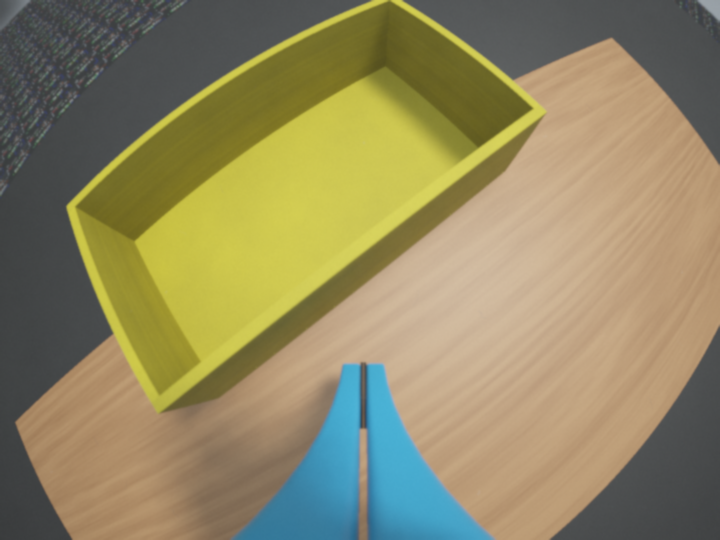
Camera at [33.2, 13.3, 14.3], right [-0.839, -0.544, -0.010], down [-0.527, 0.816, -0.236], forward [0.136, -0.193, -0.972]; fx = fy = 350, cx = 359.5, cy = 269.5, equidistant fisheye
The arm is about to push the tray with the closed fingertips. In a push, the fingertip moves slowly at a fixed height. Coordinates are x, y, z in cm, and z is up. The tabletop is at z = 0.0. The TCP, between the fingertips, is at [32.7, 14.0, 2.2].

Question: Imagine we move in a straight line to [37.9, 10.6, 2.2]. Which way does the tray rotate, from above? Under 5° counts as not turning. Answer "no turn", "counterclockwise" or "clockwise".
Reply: clockwise

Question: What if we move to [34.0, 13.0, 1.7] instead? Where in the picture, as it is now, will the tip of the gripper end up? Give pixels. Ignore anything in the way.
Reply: [348, 336]

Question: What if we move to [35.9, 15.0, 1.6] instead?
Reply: [275, 351]

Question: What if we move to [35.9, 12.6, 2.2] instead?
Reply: [309, 294]

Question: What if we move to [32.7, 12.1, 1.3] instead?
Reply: [390, 332]

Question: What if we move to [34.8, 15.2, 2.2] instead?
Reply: [294, 372]
